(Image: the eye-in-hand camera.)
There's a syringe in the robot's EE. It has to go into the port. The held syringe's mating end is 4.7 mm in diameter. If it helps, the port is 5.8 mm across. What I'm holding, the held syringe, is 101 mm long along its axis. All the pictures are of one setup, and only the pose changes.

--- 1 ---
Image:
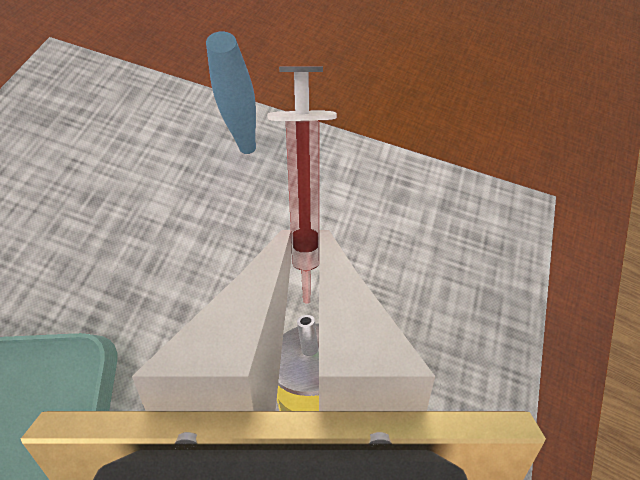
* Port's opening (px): [305, 320]

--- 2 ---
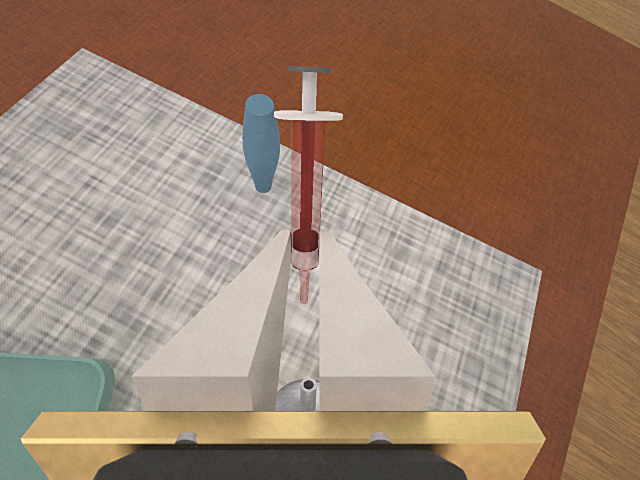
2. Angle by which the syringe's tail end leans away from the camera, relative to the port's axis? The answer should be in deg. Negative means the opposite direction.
0
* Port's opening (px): [308, 384]
